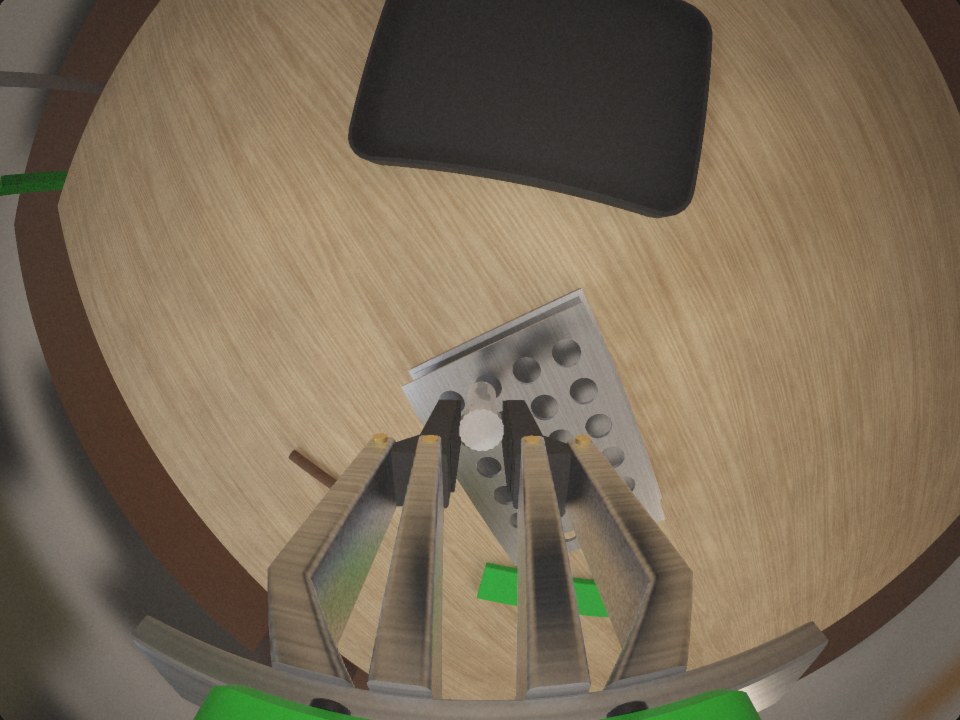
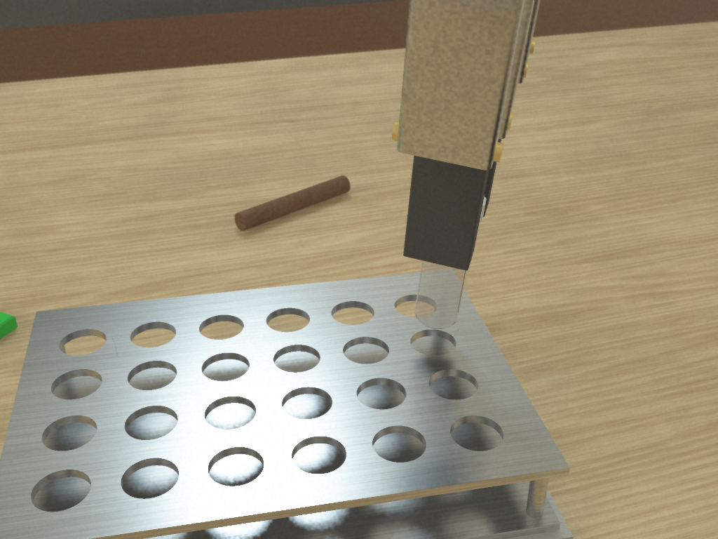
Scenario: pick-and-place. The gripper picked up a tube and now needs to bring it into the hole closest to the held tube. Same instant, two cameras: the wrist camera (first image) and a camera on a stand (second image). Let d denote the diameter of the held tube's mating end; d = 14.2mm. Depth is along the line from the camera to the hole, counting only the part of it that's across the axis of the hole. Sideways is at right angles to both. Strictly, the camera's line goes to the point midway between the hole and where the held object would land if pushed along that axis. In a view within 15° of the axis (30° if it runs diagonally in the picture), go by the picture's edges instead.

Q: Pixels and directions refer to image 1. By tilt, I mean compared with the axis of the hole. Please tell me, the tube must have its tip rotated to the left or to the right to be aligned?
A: To the right.

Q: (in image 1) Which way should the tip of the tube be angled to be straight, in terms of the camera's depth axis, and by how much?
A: Toward the camera, 9°

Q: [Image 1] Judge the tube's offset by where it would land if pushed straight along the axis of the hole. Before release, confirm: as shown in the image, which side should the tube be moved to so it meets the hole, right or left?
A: Right

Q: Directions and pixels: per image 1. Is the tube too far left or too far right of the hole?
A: left
